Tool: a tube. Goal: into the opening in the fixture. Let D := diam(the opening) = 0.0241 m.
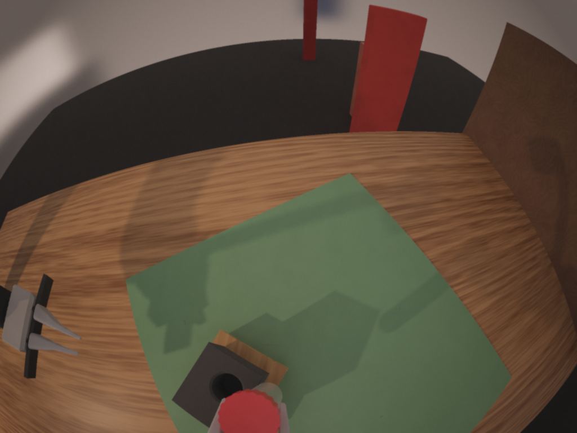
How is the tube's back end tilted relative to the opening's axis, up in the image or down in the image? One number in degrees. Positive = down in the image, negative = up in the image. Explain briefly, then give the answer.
Leading end at [267, 395]
50 mm back along its center line: [258, 407]
If it were straight, that would be at [258, 407]
The difference has a component of 0.0 px up in the image
At about 1.7 px/mm, that's 0.0 / 1.7 = 0.0 mm
Its back end leans asin(0.0 / 50) = 0° that way
Answer: 0
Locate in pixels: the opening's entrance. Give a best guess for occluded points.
[226, 388]
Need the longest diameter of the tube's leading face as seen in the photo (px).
26
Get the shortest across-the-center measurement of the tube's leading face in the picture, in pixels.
23
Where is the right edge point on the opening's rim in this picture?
[242, 390]
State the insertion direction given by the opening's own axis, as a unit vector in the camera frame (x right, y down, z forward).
[0.00, 0.56, 0.83]
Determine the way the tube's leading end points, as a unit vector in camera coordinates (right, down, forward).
[0.00, 0.56, 0.83]
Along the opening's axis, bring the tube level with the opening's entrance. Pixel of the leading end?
[268, 395]
